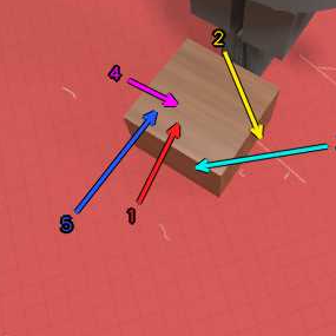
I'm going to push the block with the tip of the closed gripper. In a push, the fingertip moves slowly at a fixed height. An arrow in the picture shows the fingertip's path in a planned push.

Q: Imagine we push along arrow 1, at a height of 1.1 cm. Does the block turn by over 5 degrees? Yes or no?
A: Yes
